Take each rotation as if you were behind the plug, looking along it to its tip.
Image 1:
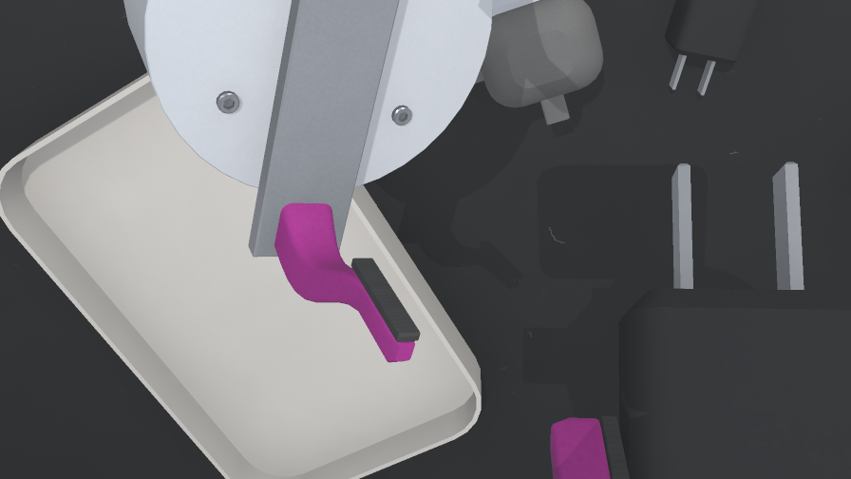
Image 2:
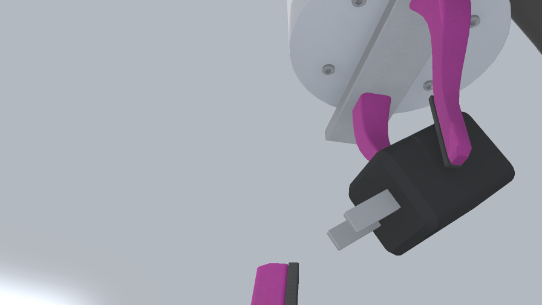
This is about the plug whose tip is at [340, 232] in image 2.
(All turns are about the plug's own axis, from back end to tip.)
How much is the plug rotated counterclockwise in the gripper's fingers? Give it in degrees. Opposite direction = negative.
5
